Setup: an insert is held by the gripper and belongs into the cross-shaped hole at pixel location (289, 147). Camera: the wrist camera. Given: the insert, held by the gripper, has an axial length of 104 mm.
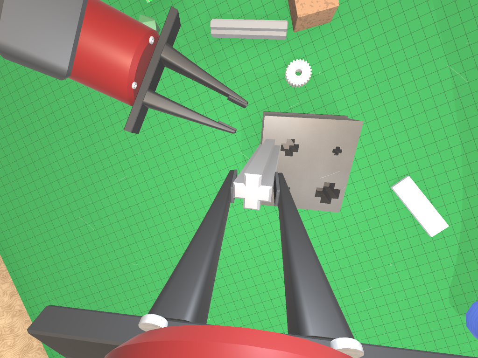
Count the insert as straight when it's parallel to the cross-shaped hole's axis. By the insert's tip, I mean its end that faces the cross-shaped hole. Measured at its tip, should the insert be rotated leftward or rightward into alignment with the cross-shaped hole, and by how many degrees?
Leftward, 6°
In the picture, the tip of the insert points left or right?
right
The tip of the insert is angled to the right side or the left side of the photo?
It is angled to the right side.
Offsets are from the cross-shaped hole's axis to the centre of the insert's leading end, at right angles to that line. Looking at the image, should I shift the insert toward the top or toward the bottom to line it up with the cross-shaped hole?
Shift it toward the bottom of the image.
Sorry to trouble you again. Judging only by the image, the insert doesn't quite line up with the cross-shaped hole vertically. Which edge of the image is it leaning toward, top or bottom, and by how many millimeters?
Top, 5.8 mm
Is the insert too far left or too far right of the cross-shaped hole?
left
